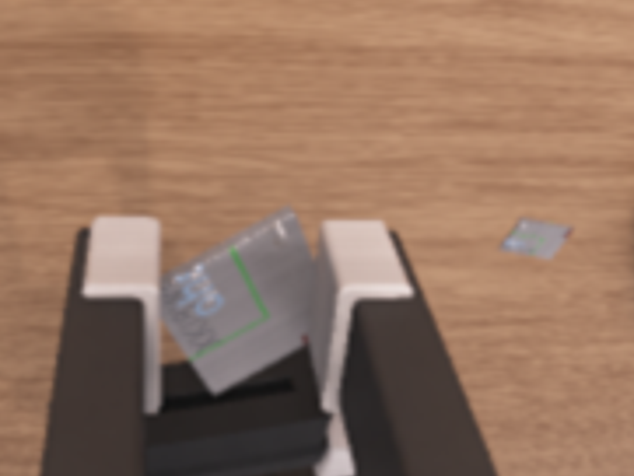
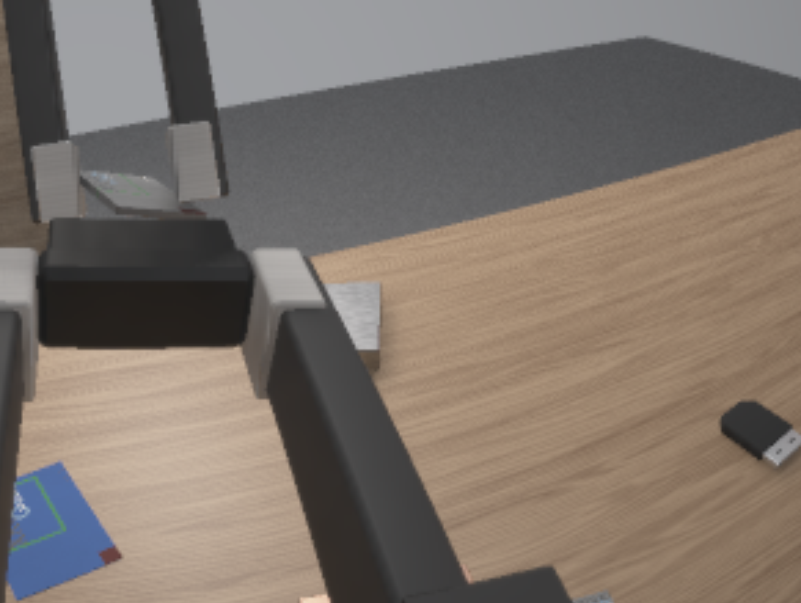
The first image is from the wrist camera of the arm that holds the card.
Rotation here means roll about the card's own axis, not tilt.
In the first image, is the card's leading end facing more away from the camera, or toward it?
Away

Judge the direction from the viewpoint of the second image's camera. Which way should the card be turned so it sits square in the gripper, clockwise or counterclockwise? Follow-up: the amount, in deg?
Counterclockwise, 22°

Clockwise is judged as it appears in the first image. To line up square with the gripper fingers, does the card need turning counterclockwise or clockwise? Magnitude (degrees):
Clockwise, 22°

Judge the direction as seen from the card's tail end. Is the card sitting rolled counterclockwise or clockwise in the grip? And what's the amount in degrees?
Counterclockwise, 22°
